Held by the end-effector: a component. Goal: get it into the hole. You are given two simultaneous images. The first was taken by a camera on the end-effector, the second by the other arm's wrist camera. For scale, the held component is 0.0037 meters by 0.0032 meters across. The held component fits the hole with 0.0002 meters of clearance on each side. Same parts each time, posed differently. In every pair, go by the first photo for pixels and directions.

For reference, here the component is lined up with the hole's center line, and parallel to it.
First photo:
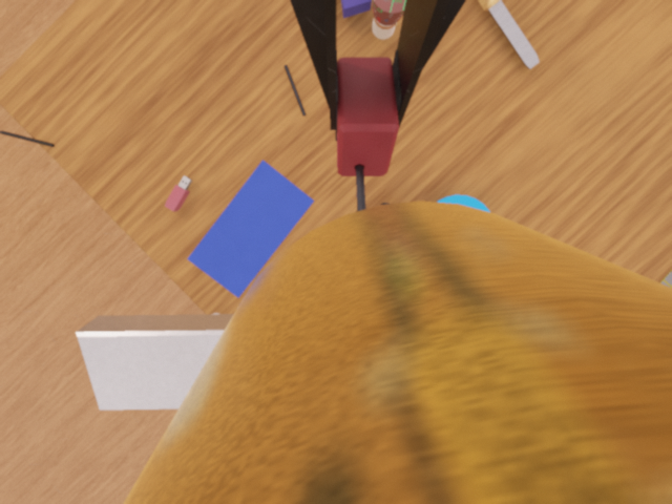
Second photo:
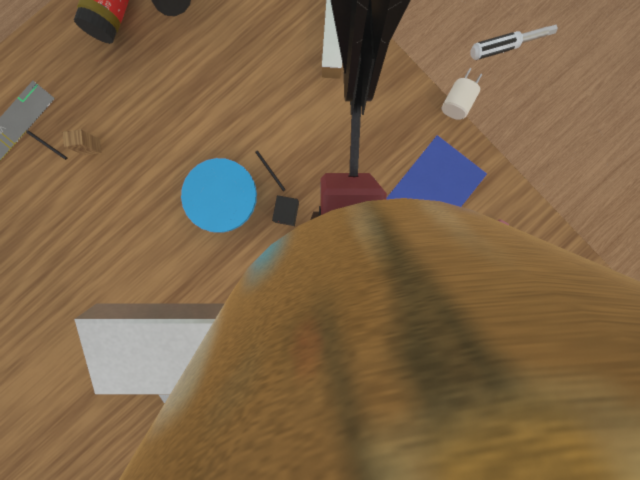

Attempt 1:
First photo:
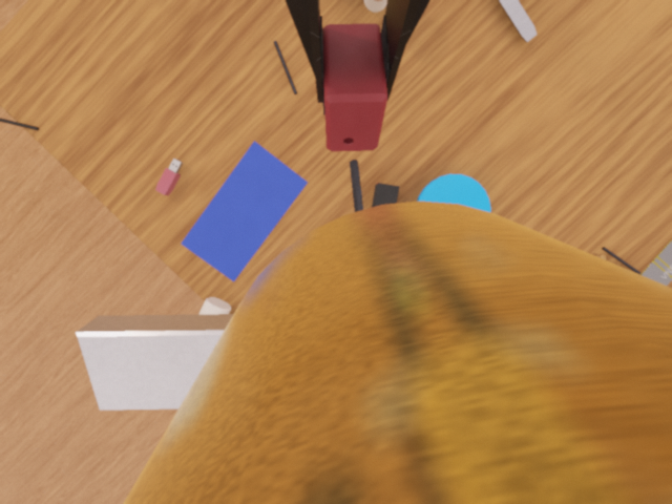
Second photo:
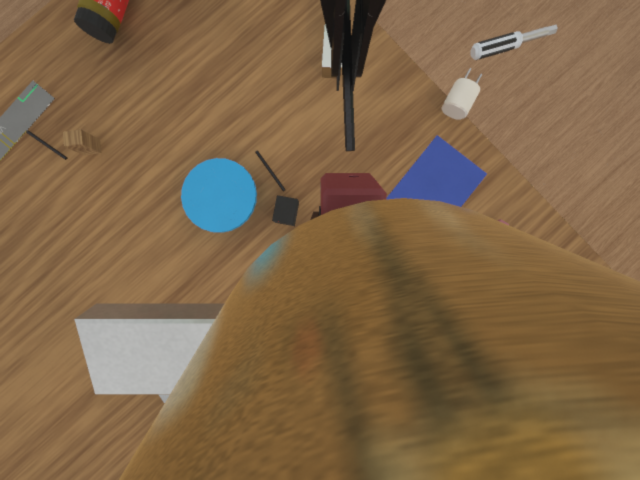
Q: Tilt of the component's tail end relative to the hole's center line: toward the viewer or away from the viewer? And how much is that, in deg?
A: away, 10°

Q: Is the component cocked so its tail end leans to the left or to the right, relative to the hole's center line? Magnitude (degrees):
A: right, 3°
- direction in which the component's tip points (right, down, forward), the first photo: [-0.09, -0.98, 0.16]

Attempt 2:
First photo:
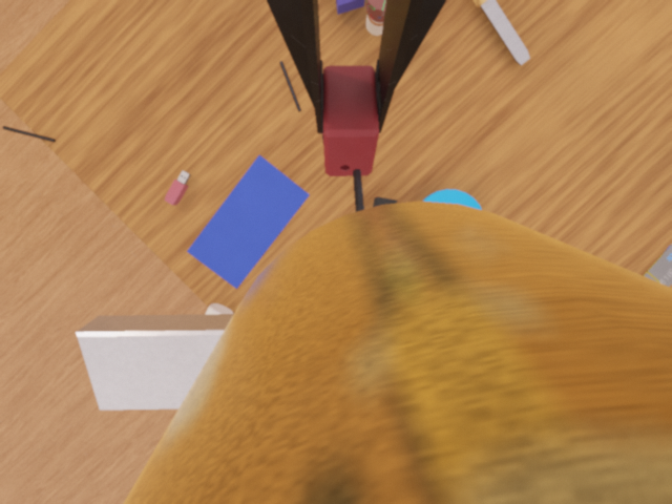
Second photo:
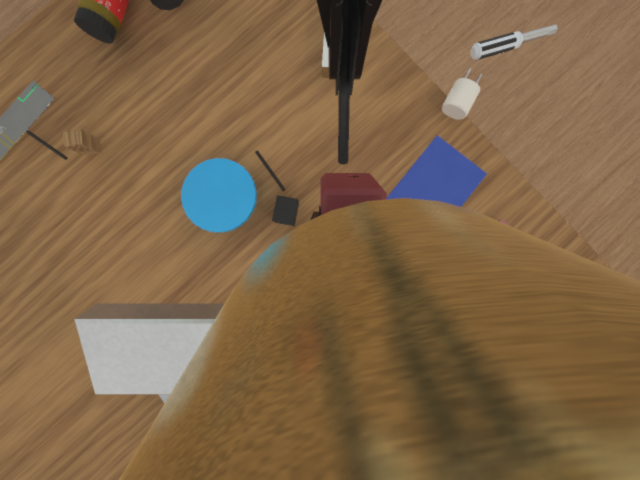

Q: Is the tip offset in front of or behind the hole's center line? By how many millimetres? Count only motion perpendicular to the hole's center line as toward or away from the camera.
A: in front, 6 mm

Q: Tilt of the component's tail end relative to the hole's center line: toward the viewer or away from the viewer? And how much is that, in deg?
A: toward, 6°

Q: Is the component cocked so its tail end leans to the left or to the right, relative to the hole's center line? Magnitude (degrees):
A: right, 2°
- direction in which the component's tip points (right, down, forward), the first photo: [-0.04, -0.90, 0.44]

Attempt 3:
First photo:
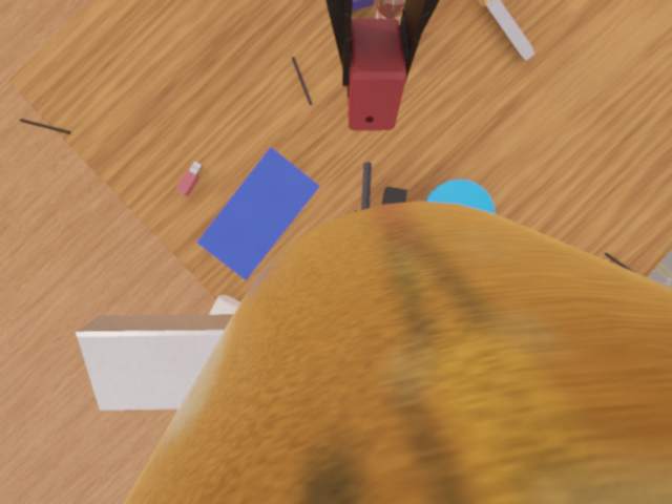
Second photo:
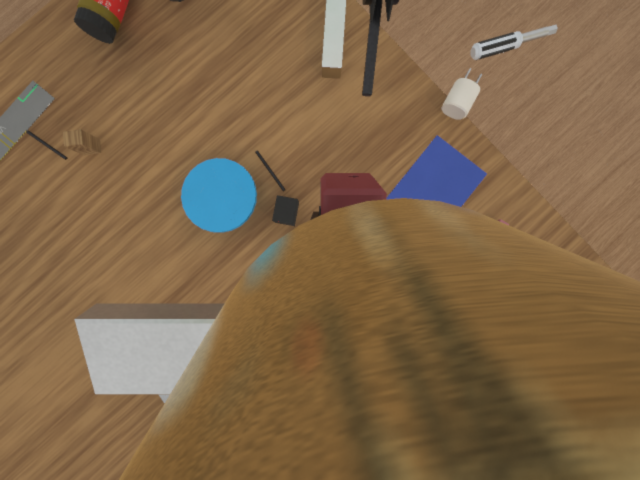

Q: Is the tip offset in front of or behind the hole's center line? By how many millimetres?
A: in front, 5 mm

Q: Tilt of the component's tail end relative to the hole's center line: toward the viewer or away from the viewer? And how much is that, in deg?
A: away, 8°

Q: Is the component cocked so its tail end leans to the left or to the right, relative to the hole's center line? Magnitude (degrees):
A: left, 6°
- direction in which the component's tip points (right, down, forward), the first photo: [0.07, -0.97, 0.25]

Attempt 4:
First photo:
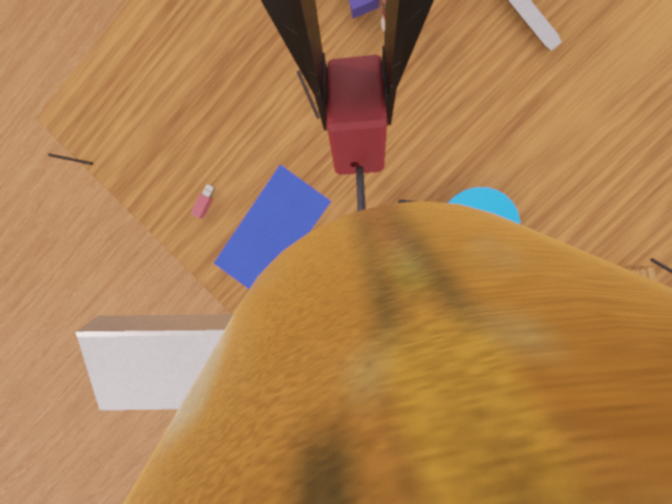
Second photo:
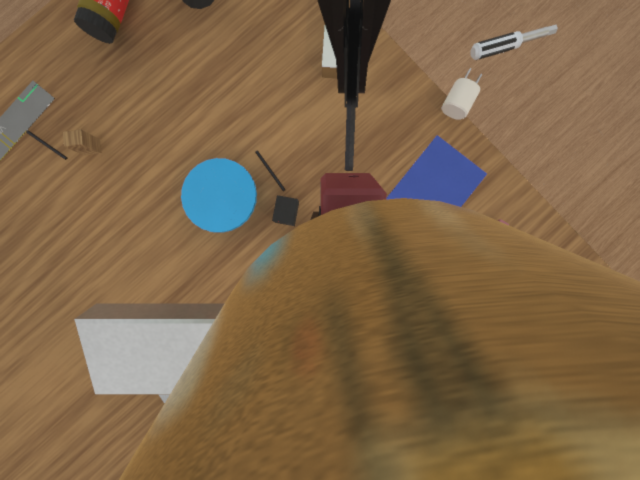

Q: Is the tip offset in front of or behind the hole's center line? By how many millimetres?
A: in front, 1 mm

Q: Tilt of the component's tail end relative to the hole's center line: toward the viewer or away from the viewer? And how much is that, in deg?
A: 0°

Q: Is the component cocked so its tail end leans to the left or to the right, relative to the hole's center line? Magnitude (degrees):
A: 0°
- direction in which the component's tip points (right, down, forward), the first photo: [-0.01, -0.93, 0.37]

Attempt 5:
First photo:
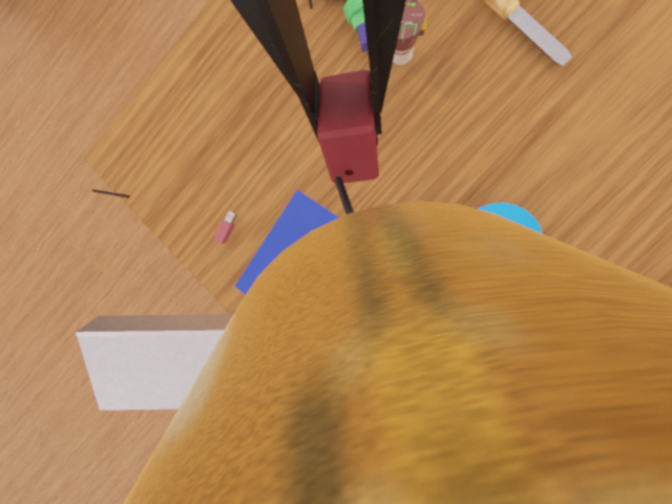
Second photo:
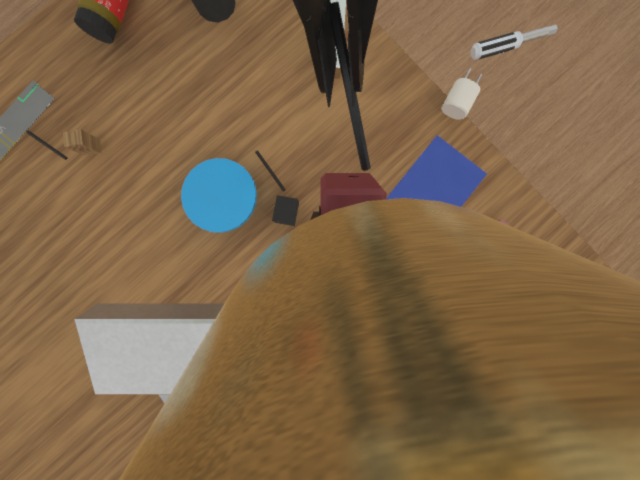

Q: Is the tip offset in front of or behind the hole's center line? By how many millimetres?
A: behind, 1 mm

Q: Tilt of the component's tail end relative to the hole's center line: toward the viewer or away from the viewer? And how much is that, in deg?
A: toward, 7°

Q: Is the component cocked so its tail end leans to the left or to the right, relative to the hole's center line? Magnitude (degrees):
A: right, 14°
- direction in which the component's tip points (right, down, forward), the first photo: [-0.24, -0.80, 0.55]
